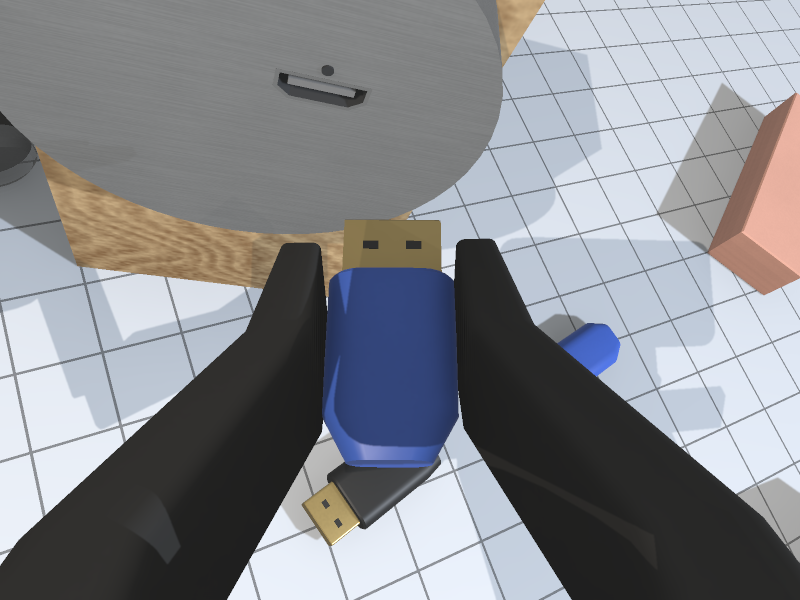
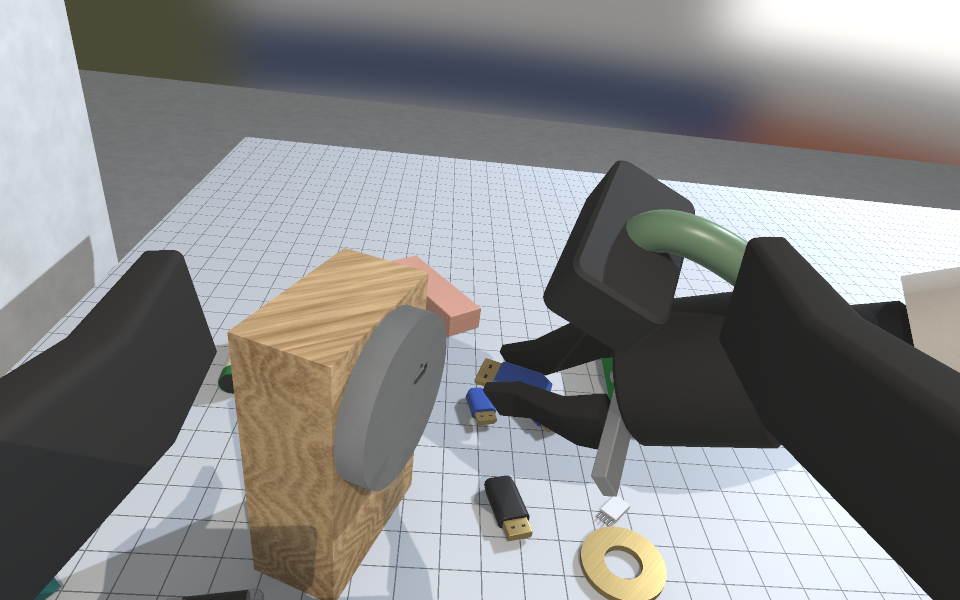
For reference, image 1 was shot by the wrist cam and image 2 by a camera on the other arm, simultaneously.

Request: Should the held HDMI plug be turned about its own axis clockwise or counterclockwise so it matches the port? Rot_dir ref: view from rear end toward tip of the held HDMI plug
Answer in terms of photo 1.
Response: clockwise
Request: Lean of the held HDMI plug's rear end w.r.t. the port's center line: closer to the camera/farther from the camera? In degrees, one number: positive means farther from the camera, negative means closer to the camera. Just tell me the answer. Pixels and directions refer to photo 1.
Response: 0
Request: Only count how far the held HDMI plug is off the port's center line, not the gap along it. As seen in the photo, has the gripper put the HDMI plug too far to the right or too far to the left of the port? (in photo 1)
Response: It has put it too far to the right.
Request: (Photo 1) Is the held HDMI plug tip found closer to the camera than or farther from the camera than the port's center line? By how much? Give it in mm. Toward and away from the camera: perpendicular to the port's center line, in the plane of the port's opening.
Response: 1.3 mm closer
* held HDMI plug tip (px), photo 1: [392, 226]
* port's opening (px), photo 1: [321, 91]
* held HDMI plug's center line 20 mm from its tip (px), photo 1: [390, 354]
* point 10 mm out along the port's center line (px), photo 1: [318, 141]
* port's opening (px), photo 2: [420, 374]
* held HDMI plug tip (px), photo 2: [479, 371]
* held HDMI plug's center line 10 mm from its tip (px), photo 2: [499, 377]
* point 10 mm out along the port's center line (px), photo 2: [439, 380]
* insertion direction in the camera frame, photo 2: [-0.93, -0.27, 0.25]
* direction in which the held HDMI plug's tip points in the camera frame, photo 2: [-0.93, -0.28, 0.25]
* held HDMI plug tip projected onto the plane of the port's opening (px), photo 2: [430, 355]
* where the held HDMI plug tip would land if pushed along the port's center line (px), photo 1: [393, 90]
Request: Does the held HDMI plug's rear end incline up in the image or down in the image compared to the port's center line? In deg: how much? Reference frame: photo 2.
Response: 0°
